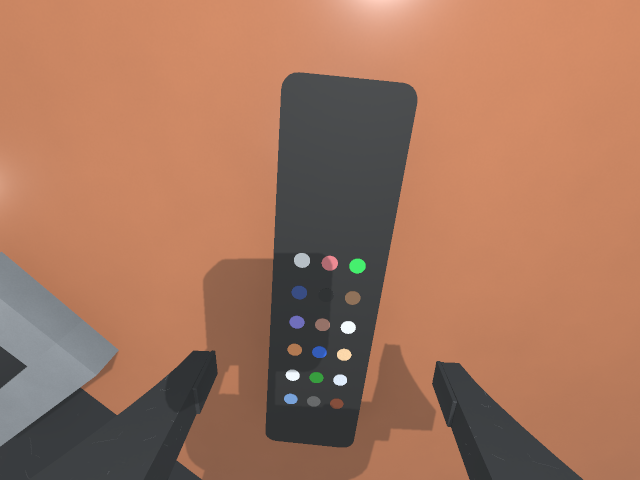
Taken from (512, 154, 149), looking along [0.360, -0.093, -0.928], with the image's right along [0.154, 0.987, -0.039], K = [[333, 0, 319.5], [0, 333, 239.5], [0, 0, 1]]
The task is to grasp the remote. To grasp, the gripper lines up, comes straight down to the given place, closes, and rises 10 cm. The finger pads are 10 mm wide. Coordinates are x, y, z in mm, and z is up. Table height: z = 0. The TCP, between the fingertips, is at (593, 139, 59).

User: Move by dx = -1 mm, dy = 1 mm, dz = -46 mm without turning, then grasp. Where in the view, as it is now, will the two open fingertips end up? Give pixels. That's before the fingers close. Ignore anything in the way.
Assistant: (248, 291) and (407, 297)

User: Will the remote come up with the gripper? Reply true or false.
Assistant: true

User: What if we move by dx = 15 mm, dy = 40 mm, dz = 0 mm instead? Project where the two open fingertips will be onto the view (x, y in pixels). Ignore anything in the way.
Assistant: (337, 383) and (554, 394)

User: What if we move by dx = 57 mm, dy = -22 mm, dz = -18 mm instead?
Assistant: (217, 434) and (378, 443)
